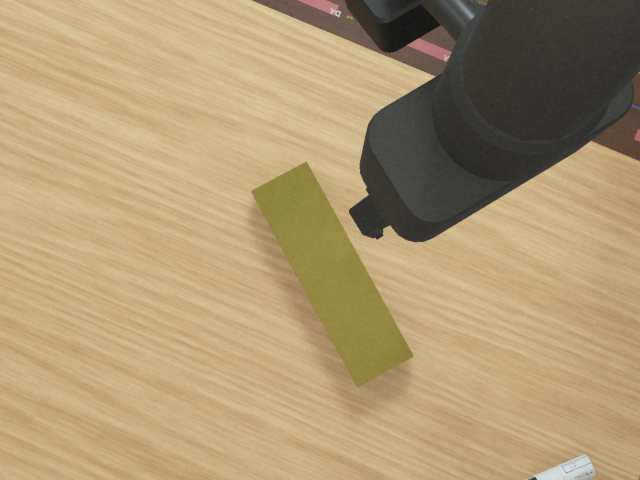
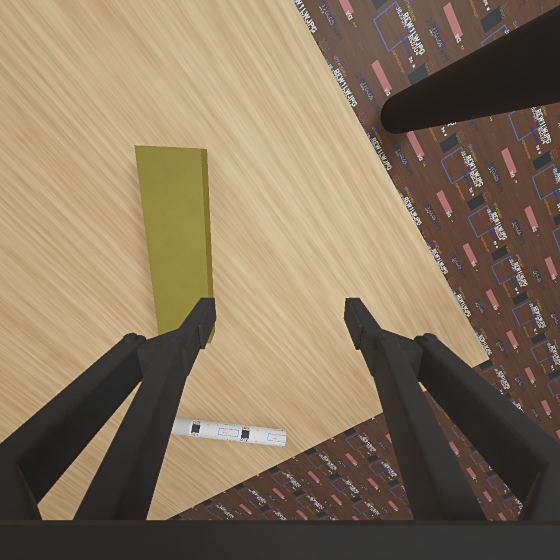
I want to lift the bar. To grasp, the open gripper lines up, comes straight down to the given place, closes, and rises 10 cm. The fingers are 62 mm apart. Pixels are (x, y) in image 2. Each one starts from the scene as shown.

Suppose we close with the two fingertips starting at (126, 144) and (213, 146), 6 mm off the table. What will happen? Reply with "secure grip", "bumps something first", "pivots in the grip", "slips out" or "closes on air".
secure grip

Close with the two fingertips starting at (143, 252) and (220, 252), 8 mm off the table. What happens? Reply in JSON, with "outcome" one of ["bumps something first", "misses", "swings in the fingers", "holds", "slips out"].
{"outcome": "holds"}

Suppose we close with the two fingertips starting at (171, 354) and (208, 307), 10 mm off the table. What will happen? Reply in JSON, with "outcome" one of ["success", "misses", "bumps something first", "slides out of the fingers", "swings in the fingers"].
{"outcome": "bumps something first"}
